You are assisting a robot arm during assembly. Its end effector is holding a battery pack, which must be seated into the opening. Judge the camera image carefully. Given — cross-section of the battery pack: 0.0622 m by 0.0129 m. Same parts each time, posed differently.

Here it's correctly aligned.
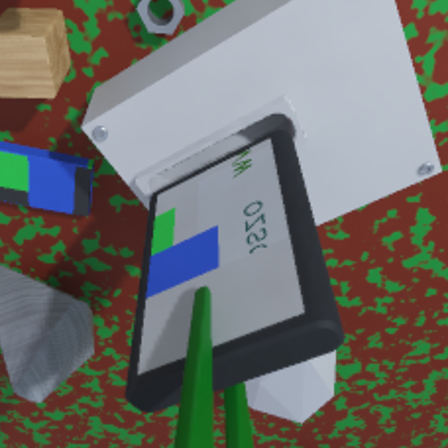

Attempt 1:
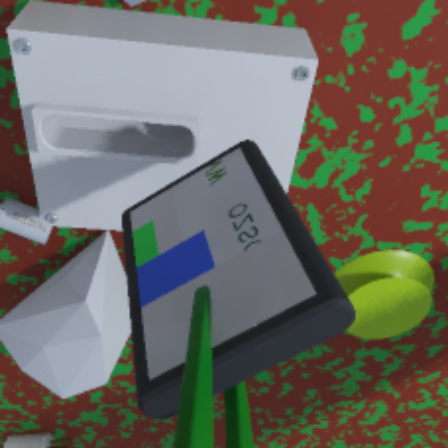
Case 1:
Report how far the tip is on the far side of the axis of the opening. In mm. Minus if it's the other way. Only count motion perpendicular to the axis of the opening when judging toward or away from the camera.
0.4
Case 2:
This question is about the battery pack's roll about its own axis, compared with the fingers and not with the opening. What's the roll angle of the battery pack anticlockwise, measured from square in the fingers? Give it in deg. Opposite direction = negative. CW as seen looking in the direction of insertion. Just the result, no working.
-2
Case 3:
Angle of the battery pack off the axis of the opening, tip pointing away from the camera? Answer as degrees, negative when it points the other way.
6
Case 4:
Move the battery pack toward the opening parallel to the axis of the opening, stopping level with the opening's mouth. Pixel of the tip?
(191, 152)

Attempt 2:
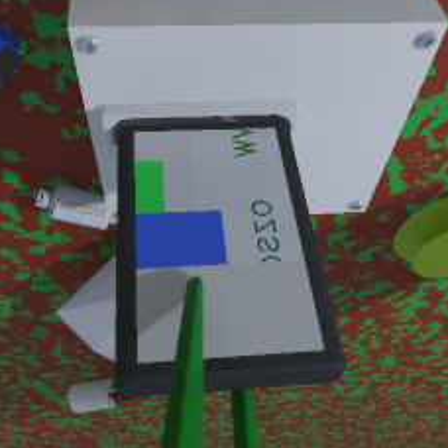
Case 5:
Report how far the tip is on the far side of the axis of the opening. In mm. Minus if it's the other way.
-0.3
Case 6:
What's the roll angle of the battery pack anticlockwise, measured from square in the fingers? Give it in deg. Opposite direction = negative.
-31
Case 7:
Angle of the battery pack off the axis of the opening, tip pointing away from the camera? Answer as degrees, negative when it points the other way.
0
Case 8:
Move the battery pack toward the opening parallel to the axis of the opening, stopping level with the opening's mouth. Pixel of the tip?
(204, 134)

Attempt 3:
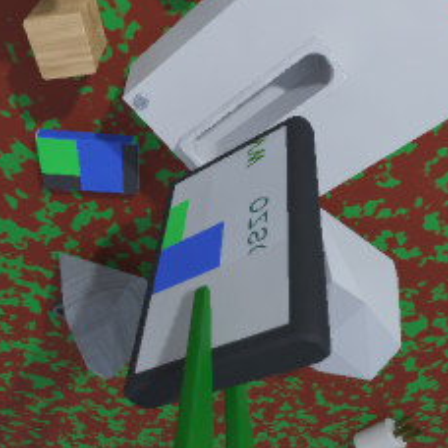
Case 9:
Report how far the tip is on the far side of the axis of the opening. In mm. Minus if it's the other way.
5.8
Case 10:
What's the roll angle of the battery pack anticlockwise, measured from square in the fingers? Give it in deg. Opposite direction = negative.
5
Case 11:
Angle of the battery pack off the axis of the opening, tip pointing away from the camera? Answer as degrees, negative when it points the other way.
-4
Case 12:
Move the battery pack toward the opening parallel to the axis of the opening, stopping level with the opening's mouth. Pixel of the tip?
(234, 131)

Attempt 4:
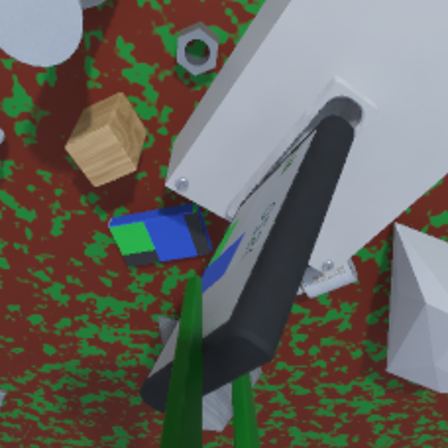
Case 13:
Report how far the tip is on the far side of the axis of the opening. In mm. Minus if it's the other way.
-3.2
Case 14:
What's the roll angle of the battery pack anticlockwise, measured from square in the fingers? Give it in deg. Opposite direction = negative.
29
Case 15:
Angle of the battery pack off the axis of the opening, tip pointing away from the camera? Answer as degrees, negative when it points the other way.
0
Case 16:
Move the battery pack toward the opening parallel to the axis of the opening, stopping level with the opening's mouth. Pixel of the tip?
(290, 161)

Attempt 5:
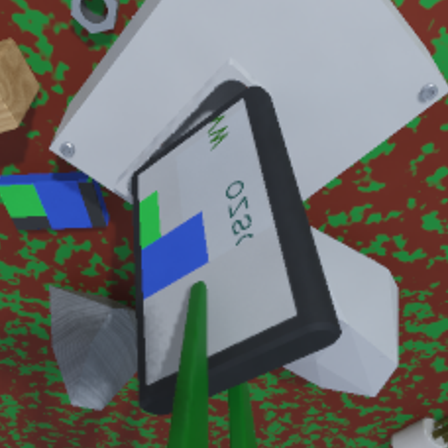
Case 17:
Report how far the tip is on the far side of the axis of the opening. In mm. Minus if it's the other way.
-5.3
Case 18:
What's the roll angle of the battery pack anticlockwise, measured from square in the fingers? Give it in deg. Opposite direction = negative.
9
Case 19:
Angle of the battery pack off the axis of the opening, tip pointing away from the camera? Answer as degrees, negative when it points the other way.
-6
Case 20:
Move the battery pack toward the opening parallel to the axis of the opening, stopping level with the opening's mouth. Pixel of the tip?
(197, 137)

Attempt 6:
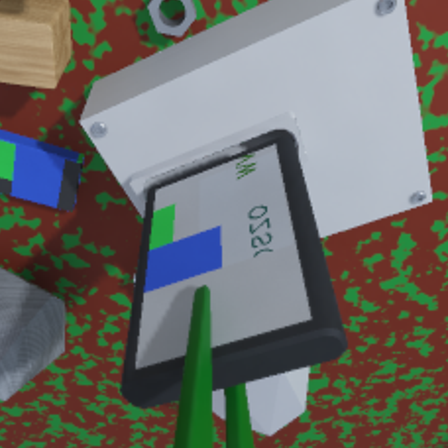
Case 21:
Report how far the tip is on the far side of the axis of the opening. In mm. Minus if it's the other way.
-0.8
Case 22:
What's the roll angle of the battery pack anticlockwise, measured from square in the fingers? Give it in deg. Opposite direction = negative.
-6
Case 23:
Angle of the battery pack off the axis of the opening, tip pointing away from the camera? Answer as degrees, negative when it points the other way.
0
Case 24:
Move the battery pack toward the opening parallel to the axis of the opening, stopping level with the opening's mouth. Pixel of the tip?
(219, 170)

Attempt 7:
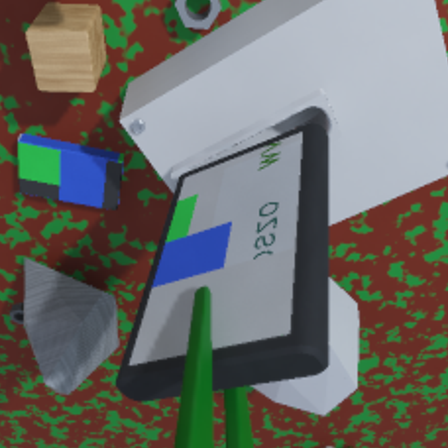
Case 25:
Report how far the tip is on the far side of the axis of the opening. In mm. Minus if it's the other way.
-6.4
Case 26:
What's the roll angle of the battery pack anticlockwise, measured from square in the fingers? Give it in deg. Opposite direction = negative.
0
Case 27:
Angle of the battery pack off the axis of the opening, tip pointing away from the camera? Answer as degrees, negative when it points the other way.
-4
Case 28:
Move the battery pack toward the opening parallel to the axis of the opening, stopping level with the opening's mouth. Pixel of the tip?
(247, 142)
